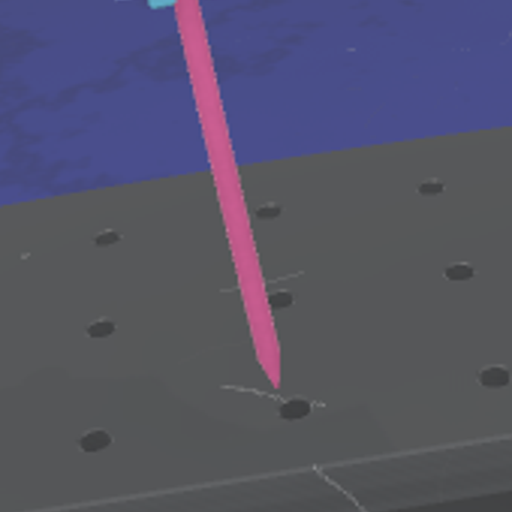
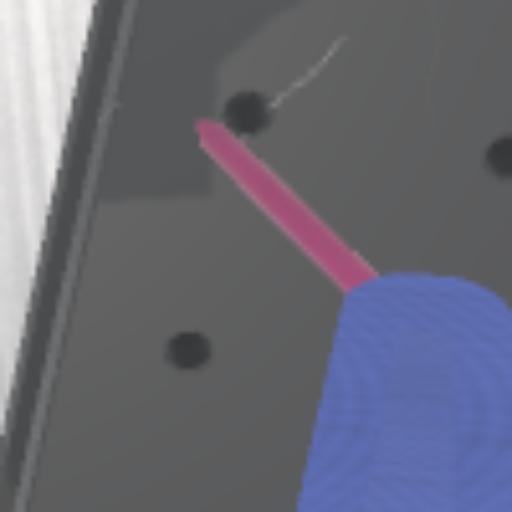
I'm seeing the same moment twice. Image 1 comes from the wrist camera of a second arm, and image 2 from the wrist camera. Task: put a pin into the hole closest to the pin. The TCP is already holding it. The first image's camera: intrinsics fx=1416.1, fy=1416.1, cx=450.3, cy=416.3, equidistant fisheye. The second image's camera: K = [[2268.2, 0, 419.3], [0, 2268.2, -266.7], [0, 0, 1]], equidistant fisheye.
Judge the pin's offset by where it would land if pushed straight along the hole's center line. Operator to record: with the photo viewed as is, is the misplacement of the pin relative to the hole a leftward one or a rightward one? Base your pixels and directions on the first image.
Leftward
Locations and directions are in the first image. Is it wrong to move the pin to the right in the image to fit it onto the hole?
No
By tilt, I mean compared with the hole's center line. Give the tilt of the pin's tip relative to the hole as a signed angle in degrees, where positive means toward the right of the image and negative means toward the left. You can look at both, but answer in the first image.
+4°
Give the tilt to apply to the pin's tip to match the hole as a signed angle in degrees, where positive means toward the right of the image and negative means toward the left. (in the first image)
-4°
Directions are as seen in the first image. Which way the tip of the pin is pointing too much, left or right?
It points too much to the right.
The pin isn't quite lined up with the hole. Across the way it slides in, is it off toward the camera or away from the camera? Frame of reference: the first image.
toward
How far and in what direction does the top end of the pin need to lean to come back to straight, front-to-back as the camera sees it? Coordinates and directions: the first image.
15° toward the camera
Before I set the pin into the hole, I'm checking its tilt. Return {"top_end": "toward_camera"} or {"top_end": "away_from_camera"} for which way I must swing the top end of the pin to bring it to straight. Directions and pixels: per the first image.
{"top_end": "toward_camera"}
